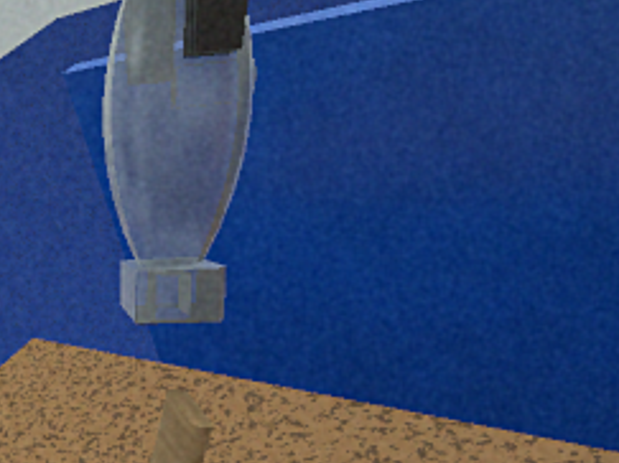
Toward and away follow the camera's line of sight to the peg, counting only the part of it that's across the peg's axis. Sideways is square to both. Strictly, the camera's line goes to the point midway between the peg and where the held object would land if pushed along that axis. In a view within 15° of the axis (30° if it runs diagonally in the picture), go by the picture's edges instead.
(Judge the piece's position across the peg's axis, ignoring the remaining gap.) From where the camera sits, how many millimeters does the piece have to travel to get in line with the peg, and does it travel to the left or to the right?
7.3 mm, to the right

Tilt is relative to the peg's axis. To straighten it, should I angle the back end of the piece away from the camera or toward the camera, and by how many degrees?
Toward the camera, 11 degrees

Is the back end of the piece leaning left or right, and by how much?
Left, 10°
